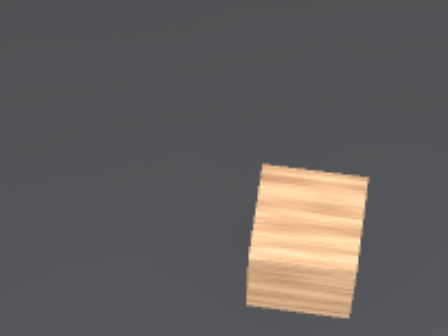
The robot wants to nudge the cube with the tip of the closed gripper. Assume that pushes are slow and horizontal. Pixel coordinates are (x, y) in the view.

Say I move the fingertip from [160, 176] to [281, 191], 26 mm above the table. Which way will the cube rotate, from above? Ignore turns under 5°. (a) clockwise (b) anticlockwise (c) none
a
